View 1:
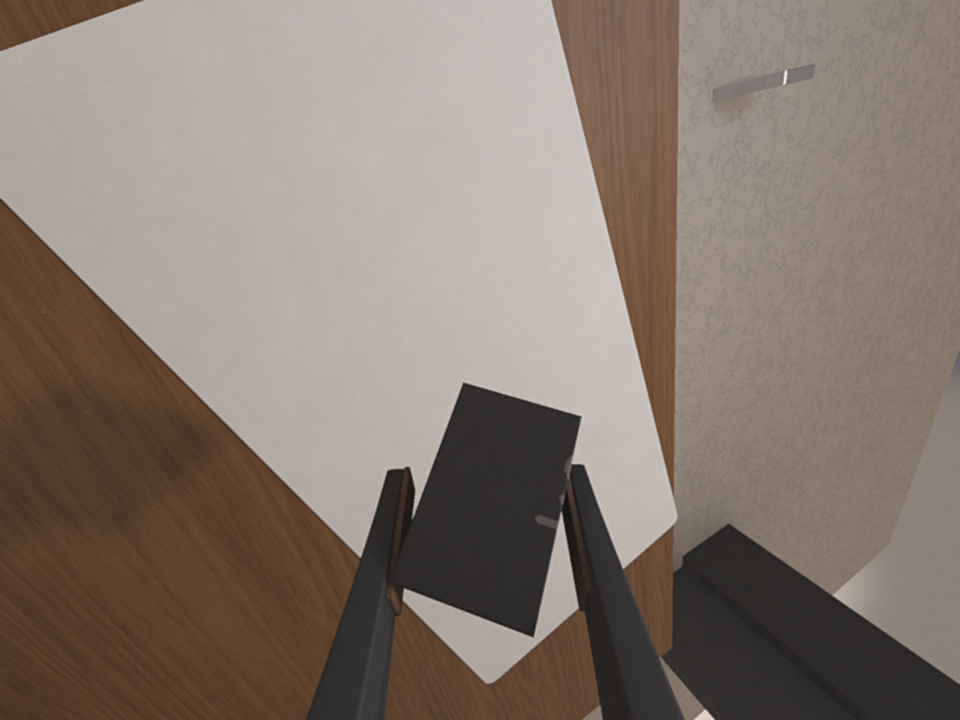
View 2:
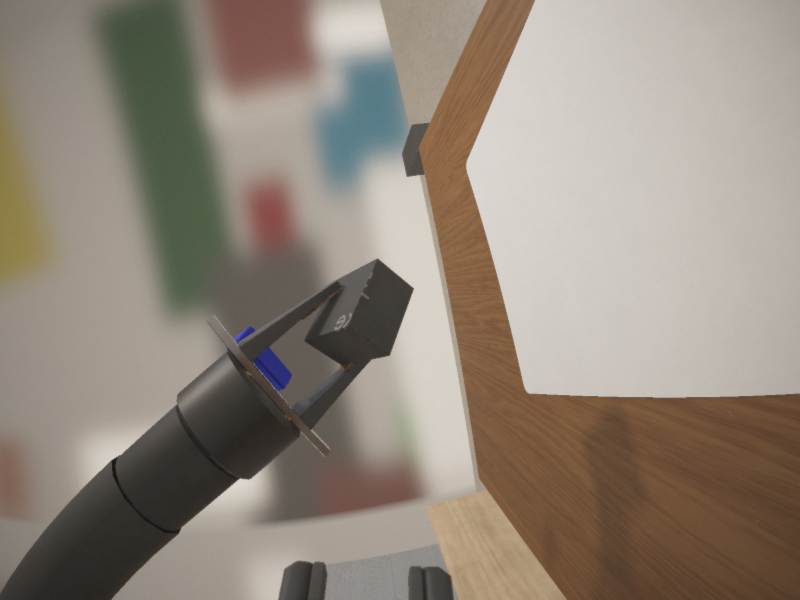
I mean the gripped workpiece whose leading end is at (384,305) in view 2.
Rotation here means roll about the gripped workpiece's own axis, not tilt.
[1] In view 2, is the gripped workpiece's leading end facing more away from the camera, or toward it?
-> Toward
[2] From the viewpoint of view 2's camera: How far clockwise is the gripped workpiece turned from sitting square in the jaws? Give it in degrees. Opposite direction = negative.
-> -19.1
